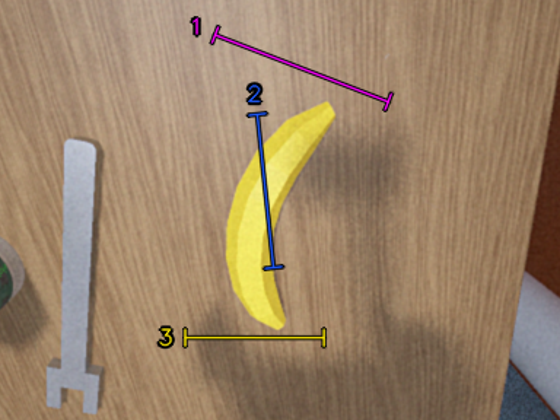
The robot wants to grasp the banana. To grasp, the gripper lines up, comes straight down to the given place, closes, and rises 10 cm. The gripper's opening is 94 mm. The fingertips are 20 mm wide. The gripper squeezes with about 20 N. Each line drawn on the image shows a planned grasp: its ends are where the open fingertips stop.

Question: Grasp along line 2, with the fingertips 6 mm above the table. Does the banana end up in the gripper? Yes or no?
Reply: No
